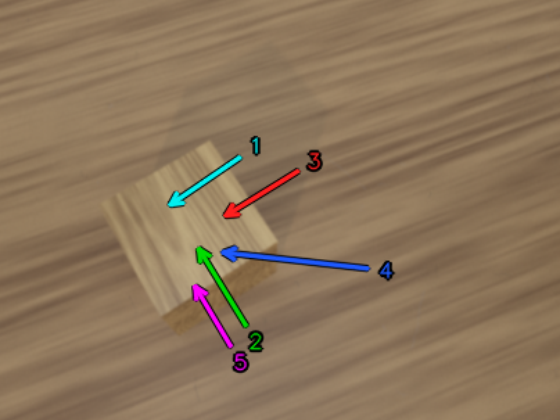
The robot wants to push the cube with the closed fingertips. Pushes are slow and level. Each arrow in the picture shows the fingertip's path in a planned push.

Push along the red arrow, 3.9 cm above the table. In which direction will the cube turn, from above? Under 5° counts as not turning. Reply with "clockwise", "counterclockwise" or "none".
none
